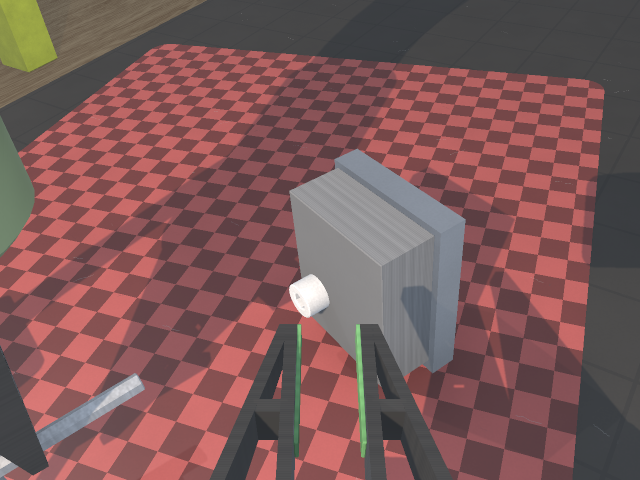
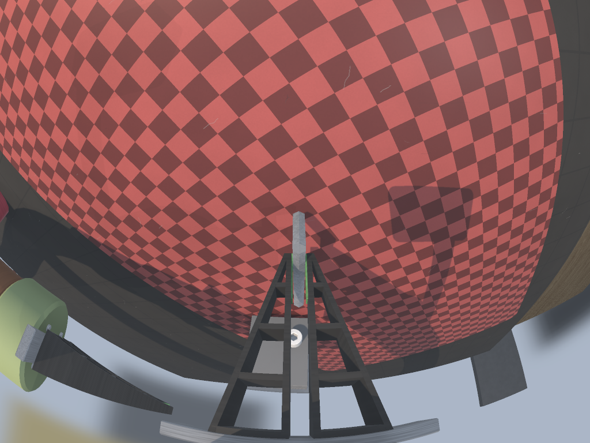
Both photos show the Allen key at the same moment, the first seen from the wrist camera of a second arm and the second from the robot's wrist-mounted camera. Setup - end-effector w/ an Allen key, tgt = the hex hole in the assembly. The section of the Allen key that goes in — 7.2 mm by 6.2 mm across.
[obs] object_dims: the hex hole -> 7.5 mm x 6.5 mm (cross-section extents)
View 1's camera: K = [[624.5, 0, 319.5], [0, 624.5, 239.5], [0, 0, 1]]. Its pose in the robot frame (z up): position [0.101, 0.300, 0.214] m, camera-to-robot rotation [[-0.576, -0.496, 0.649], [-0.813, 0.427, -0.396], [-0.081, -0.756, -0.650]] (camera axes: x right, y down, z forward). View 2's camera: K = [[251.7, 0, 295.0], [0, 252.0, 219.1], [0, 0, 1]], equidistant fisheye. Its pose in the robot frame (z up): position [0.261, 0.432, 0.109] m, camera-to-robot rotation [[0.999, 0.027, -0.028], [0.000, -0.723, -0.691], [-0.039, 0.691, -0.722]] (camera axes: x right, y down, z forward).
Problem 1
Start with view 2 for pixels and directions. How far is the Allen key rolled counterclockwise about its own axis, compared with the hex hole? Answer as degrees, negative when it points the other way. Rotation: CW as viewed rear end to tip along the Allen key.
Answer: 2
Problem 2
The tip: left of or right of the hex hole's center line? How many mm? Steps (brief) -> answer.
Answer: Tip at x=298, y=303, hex hole at x=293, y=336
Gap along the axis ≈ 67.1 mm
Pushed straight in, it lands at x=297, y=337
Its miss has a component of 4.3 px right
Scale that way ≈ 1.15 px/mm
Offset = 4.3 / 1.15 = 3.7 mm
Final answer: Right, 3.7 mm
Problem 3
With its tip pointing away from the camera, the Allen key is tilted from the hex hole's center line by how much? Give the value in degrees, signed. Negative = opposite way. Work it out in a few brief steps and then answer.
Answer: If it were straight, the Allen key would be seen about 27° from end-on
It's seen about 30° from end-on
Its rear end leans 30 - 27 = 3° farther from the camera, so its tip points closer to the camera
Final answer: -3
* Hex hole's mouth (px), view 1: x=299, y=301
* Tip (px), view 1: x=140, y=380
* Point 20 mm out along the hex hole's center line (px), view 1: x=256, y=325
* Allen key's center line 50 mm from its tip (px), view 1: x=4, y=462
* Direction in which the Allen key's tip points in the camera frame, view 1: [0.80, -0.46, 0.37]
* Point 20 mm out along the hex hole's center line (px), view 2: x=293, y=328
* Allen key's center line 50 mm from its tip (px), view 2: x=299, y=252
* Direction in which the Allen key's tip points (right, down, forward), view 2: [0.01, 0.75, 0.66]
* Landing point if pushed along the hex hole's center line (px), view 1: x=293, y=295
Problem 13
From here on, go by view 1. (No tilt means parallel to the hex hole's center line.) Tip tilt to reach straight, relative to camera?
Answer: 2° away from the camera.
